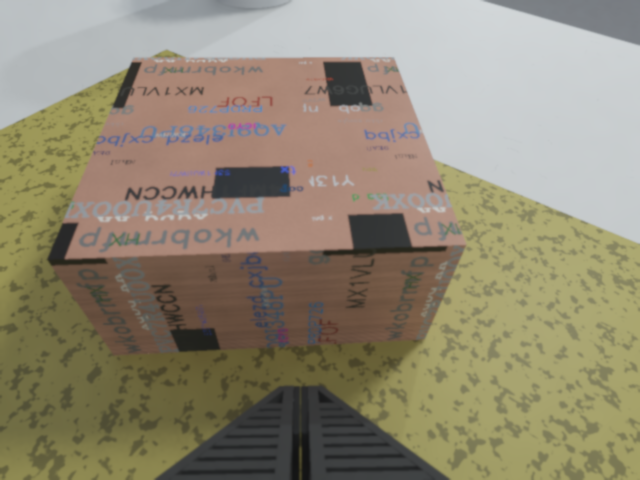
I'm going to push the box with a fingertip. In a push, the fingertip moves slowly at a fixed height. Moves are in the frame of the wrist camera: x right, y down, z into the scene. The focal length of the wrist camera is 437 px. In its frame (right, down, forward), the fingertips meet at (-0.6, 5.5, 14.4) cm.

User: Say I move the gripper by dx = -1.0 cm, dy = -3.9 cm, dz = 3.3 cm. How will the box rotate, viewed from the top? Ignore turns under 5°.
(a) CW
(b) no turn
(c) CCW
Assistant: b

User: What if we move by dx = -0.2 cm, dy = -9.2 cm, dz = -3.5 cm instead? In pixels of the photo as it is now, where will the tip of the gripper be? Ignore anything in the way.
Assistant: (287, 88)
